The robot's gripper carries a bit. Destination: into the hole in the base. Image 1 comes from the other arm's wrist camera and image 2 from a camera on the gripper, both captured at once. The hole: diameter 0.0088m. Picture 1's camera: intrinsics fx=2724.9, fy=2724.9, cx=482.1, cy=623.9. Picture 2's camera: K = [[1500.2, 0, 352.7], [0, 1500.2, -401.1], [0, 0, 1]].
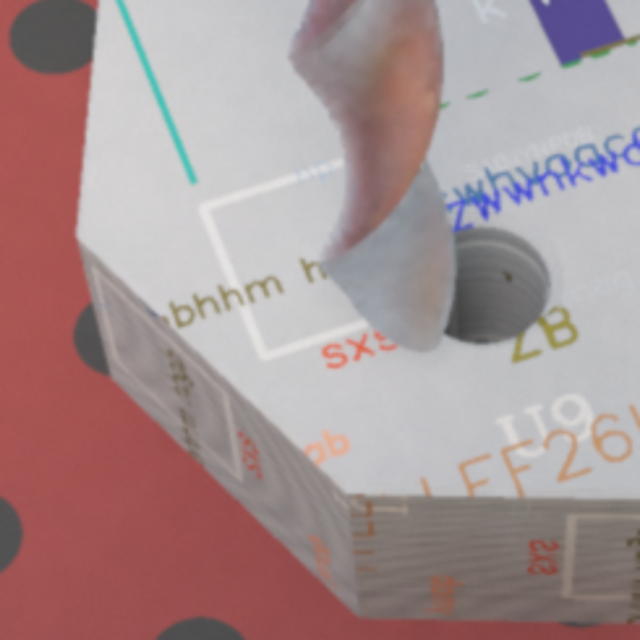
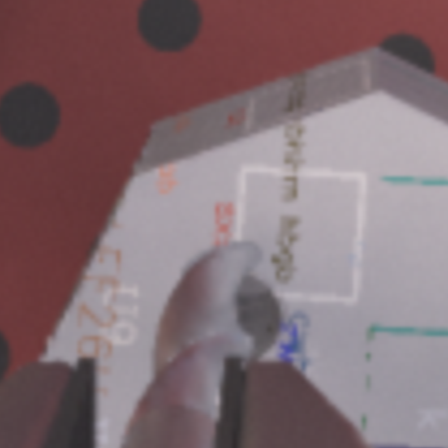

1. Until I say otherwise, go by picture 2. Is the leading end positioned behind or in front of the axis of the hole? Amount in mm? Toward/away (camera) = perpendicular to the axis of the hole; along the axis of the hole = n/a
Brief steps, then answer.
Picture 2: leading end at [221, 264], hole at [236, 322]
Picture 1: leading end at [391, 306], hole at [482, 277]
Let g be the gap along the axis, d the offset away from picture 2's camera, and s the offset to the right in picture 2
s ≈ -2.4 mm
In picture 2 it looks -4.8 mm out along the axis: 0.39 g + 0.92 d + 0.02 s = -4.8
In picture 1 it looks -1.8 mm out along the axis: 0.52 g + 0.23 d + 0.82 s = -1.8
Solving: g = 3.2 mm, d = -6.5 mm
So: In front, 6.5 mm
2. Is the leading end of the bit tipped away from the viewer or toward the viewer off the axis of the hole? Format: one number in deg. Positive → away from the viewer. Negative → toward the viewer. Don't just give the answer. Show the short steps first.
If it were straight, the bit would be seen about 21° from end-on
It's seen about 20° from end-on
Its back end leans 21 - 20 = 1° toward the viewer, so its leading end points away from the viewer
So: 1
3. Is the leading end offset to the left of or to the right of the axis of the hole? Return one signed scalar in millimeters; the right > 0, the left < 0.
-2.4
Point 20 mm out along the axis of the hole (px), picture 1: [482, 92]
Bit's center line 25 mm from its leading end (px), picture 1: [367, 71]
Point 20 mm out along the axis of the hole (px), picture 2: [221, 423]
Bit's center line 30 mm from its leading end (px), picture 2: [189, 406]
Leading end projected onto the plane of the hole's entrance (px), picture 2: [224, 251]
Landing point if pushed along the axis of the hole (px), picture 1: [392, 333]
